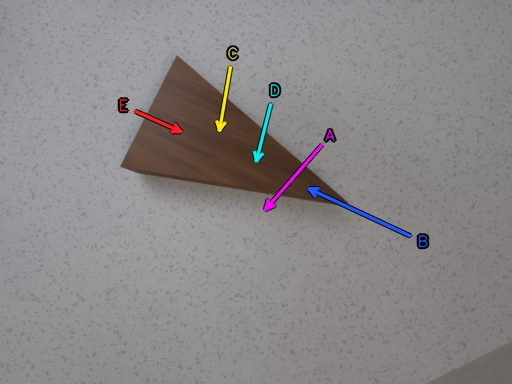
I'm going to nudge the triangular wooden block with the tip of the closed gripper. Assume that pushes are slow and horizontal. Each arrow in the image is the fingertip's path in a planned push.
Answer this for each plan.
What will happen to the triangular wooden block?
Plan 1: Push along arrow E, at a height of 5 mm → It slides along with almost no turn.
